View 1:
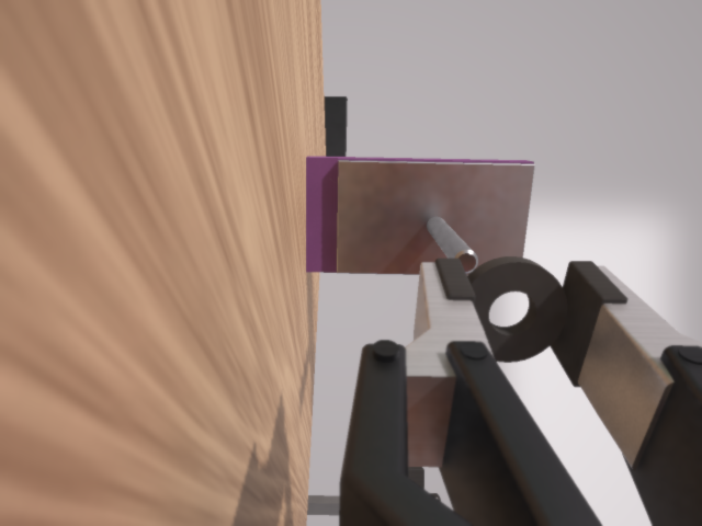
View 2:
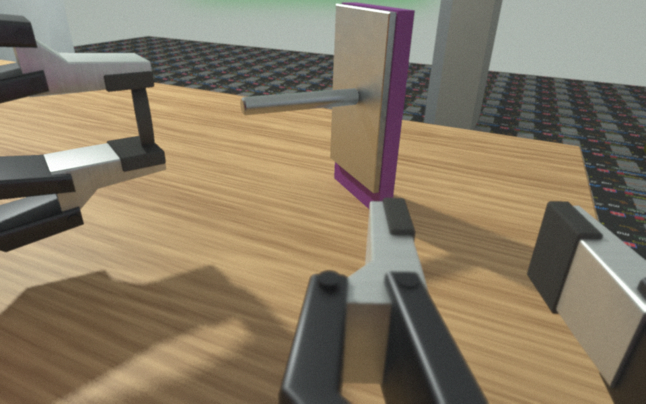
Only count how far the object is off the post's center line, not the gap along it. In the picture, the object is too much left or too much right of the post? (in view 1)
Too much right
